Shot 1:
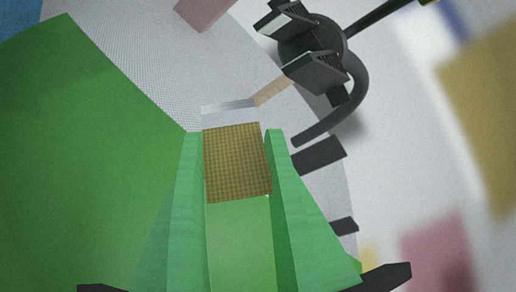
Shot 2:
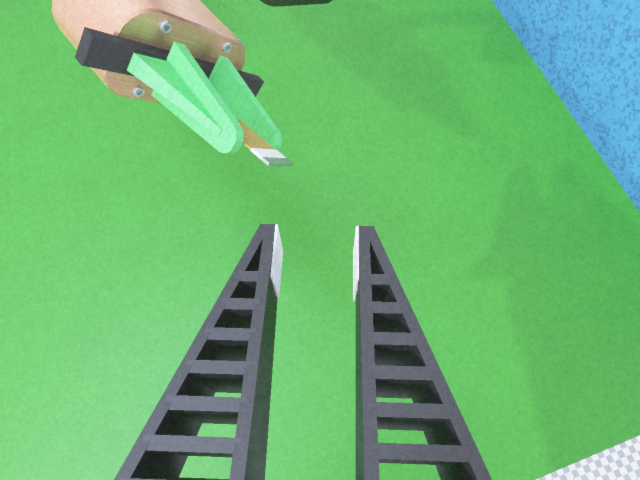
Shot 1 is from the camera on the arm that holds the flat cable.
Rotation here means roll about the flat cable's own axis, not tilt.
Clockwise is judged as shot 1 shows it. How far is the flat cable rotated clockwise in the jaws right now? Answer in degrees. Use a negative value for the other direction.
-4
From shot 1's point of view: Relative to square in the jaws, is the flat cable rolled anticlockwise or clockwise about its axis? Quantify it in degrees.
anticlockwise, 4°
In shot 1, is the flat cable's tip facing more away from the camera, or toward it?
away
